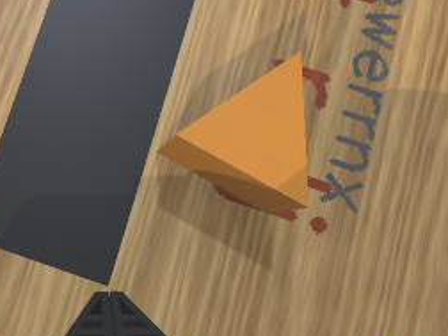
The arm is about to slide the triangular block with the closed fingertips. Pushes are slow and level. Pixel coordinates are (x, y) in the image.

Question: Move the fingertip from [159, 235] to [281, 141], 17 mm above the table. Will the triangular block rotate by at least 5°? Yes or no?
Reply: Yes
